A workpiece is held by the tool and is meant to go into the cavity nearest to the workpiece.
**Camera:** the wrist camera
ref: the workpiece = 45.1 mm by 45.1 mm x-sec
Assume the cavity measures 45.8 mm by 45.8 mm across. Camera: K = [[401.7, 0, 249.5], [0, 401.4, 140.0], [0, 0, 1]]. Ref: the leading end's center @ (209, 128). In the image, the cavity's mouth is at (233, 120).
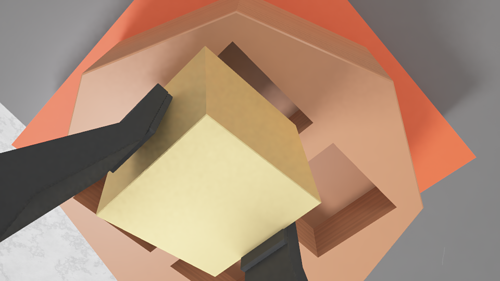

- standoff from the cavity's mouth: 16.0 mm
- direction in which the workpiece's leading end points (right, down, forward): [-0.10, -0.59, 0.80]
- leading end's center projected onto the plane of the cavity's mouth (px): (213, 109)
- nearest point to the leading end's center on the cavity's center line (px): (230, 139)

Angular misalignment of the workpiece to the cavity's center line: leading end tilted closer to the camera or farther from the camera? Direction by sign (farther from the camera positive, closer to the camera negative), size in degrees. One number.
-6

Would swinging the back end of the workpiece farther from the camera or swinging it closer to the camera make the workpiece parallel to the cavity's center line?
closer

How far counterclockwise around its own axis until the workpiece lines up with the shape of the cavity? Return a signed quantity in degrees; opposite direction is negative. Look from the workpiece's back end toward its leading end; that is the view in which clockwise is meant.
0

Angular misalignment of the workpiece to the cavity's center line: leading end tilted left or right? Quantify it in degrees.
9° left

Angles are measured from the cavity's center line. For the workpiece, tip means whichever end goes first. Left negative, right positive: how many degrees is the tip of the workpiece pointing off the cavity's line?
-9°

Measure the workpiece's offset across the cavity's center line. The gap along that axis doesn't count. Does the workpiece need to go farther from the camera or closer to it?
Farther from the camera, by 3.0 mm.
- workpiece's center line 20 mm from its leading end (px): (210, 163)
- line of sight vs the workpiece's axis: 34°
